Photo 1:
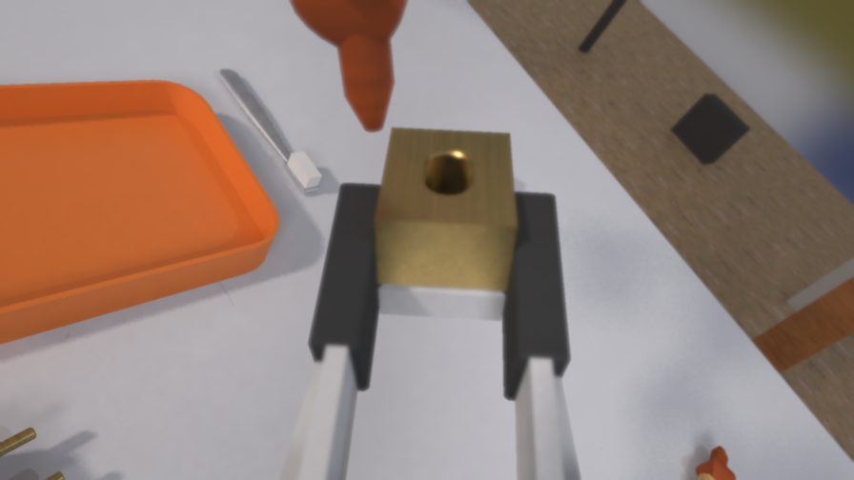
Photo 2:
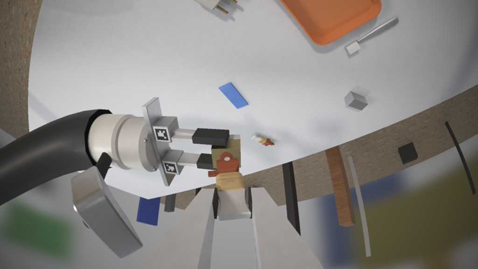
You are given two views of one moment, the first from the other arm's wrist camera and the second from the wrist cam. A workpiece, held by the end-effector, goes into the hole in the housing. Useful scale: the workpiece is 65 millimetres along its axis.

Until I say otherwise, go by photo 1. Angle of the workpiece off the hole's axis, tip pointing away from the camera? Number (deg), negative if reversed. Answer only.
-7

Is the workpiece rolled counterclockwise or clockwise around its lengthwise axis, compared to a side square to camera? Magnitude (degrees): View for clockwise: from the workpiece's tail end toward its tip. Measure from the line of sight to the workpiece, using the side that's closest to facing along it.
Clockwise, 11°

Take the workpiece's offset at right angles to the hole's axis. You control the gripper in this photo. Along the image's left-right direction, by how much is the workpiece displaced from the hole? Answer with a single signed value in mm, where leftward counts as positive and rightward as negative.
+12 mm

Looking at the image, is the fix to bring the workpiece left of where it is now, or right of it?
The fix is to bring it right.

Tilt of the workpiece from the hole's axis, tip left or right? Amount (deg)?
Right, 4°

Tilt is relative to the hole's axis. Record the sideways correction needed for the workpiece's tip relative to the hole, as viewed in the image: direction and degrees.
Left, 4°

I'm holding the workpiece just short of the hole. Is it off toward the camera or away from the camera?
It's off away from the camera.

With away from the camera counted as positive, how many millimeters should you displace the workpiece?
-1 mm

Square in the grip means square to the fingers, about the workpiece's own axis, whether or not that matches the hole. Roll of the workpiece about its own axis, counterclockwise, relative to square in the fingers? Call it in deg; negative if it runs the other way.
0
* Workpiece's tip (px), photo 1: [374, 125]
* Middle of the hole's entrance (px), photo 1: [448, 172]
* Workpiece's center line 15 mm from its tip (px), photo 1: [362, 28]
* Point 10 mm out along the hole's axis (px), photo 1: [451, 120]
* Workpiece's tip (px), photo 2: [225, 153]
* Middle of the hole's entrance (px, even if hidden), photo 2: [226, 158]
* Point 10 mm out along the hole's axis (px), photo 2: [226, 166]
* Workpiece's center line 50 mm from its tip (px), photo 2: [232, 196]
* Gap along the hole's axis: 8 mm
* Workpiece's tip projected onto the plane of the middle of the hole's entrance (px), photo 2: [226, 147]
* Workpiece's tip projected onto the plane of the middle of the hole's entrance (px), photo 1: [376, 167]
